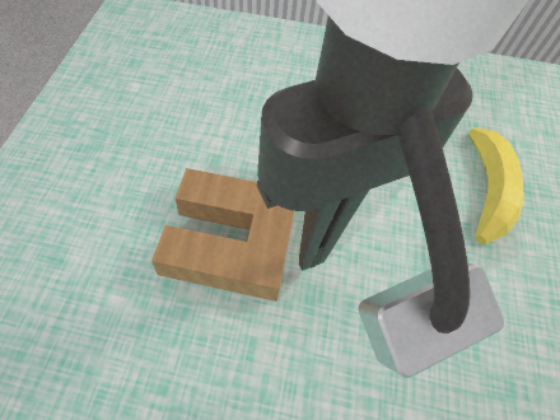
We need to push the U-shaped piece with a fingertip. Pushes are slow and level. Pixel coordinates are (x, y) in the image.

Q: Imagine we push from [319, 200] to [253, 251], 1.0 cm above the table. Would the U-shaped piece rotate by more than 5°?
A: Yes.
